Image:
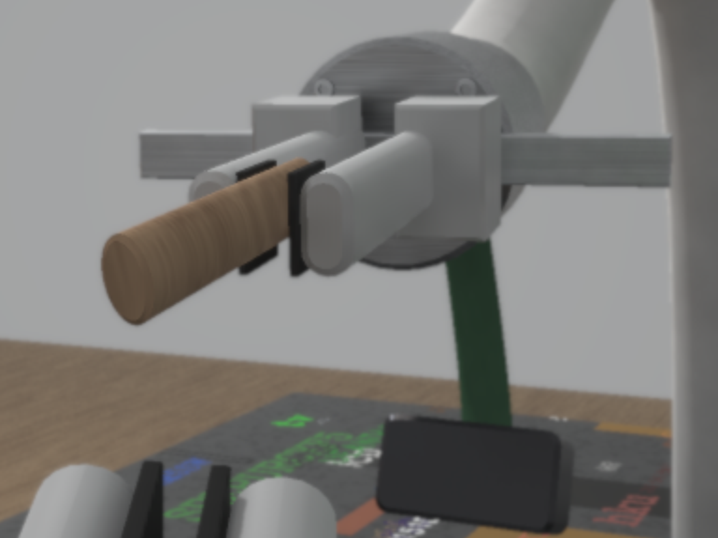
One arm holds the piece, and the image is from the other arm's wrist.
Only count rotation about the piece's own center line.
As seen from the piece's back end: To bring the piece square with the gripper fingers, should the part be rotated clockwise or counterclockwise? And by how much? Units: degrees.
counterclockwise, 13°
